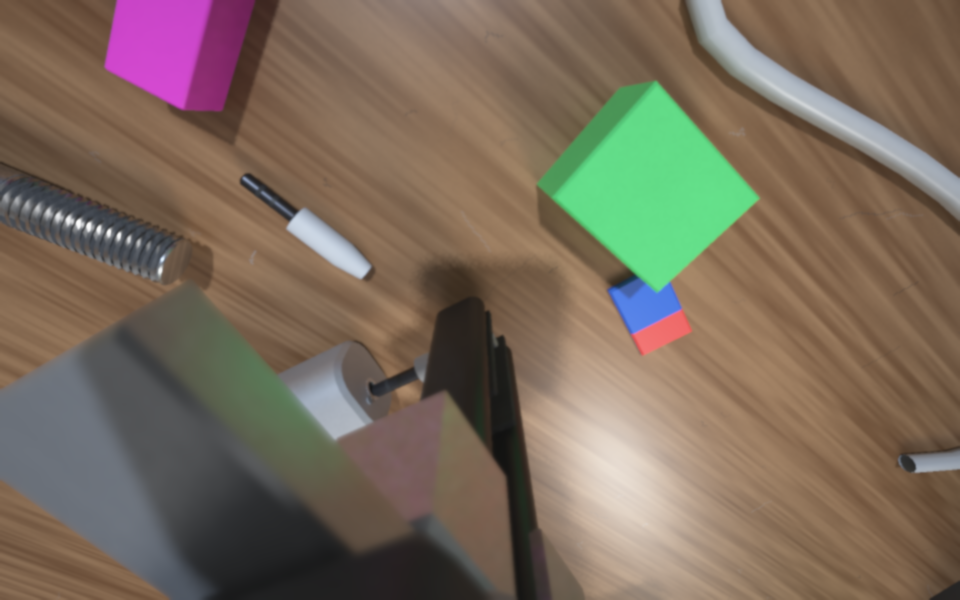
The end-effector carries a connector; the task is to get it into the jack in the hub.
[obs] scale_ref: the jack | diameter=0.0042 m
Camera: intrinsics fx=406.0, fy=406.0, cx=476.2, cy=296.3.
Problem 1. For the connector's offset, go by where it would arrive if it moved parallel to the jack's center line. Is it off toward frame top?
No
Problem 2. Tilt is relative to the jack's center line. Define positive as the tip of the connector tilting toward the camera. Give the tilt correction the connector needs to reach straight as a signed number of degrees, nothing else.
2
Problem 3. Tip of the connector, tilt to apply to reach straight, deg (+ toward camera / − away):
2°
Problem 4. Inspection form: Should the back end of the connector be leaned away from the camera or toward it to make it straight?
The back end should be leaned 2° away from the camera.
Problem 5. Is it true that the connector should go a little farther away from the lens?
Yes
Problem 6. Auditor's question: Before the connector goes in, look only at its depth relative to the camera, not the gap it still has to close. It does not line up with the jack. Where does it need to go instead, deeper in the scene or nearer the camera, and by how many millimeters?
Deeper in the scene, 1.8 mm
